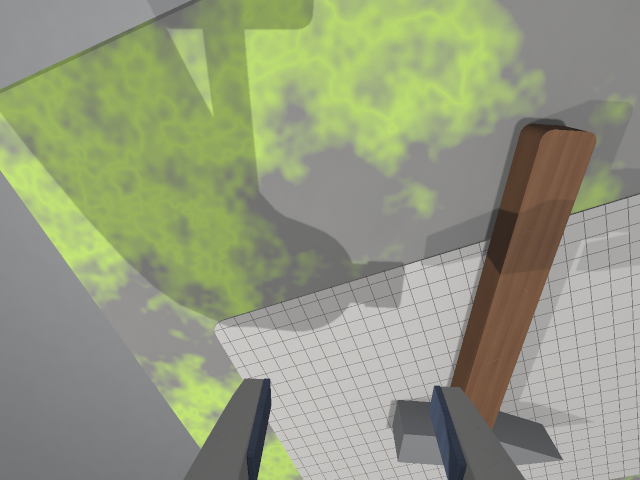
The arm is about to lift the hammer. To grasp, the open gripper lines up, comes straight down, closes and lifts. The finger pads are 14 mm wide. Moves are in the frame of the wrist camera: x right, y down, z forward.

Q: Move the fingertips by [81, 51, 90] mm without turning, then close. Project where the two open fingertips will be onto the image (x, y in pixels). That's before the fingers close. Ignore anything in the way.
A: [419, 413] and [518, 417]

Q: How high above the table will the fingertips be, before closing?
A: 7 mm

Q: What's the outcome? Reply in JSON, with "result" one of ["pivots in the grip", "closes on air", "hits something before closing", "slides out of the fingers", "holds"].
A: {"result": "hits something before closing"}
